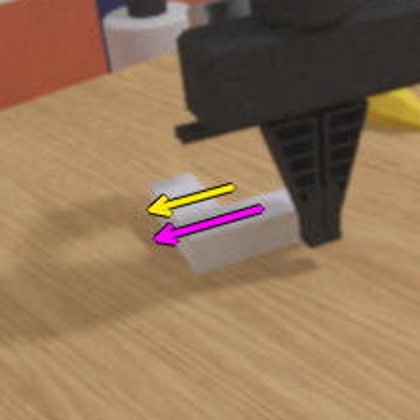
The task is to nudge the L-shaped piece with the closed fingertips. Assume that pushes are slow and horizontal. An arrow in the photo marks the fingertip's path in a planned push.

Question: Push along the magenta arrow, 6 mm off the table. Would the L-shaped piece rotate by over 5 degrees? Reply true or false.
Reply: true
